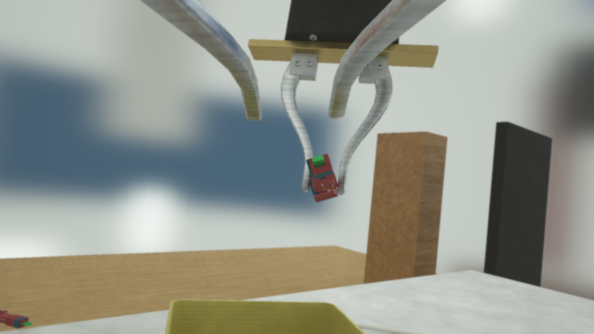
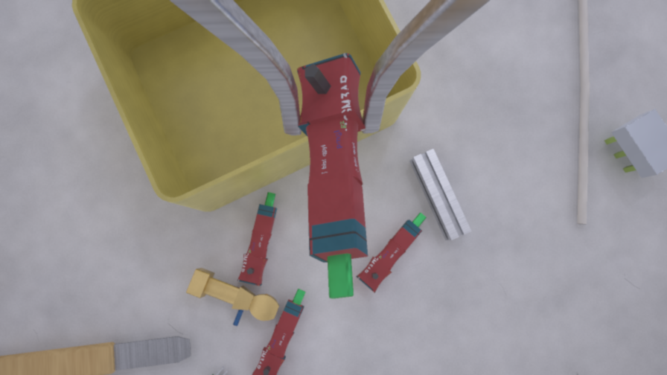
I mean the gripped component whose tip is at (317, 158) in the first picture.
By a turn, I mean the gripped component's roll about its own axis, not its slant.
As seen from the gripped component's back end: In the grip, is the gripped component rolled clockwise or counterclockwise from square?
Clockwise
